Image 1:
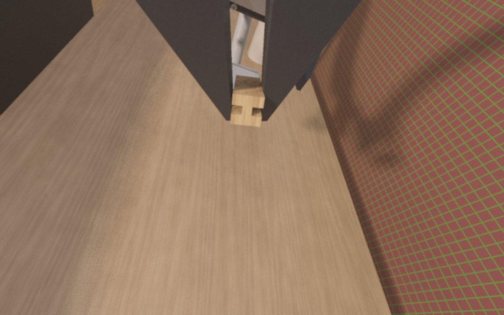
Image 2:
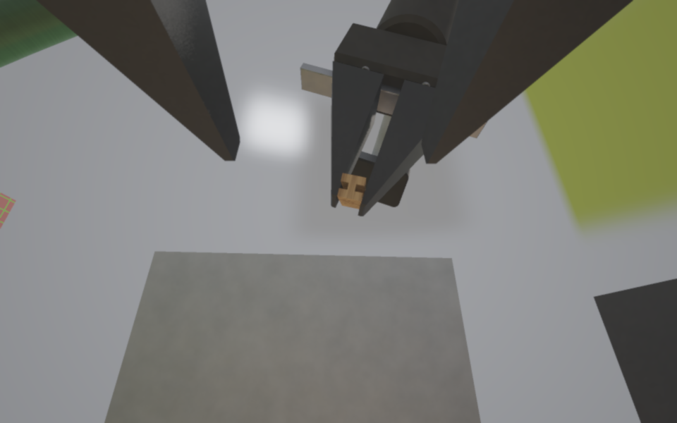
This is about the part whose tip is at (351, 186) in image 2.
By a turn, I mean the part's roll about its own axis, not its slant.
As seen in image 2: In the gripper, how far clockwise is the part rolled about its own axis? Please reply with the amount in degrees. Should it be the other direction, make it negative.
-6

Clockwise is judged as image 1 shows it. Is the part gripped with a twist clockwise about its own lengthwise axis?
yes
